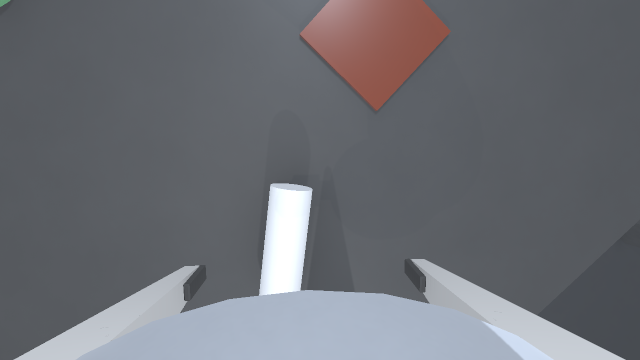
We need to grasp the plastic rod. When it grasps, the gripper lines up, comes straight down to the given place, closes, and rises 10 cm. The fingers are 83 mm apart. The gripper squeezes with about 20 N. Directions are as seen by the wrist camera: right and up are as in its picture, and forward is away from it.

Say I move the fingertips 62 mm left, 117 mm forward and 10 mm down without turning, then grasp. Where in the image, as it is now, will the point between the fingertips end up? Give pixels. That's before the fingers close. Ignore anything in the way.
(238, 237)

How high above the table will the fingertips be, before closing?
20 mm

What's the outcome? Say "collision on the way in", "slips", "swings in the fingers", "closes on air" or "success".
collision on the way in
